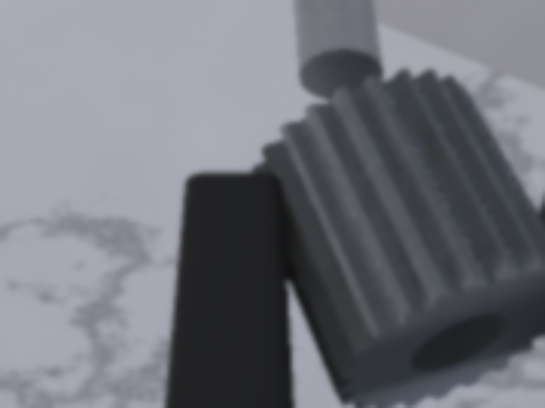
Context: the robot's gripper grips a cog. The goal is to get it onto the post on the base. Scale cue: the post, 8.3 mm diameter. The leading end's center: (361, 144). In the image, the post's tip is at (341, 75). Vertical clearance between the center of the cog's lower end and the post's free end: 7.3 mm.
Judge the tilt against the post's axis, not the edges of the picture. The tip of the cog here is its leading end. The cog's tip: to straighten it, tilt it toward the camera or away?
Away, by 4.7°.
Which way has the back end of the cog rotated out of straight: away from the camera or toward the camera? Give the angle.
Away from the camera, 4.7°
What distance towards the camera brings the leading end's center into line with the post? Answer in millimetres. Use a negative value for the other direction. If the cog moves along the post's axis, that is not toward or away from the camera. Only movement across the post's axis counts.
1
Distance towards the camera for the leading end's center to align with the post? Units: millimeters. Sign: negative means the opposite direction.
1
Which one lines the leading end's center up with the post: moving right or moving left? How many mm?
1 mm left
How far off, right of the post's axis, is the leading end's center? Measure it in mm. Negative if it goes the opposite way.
1
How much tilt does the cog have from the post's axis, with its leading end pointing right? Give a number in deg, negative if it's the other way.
-18.5
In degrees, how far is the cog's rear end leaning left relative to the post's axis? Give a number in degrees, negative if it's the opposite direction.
-18.5
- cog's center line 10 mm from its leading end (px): (407, 238)
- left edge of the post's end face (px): (299, 79)
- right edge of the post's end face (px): (383, 72)
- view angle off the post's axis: 53.5°
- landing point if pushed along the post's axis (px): (353, 80)
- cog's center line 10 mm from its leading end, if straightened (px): (371, 241)
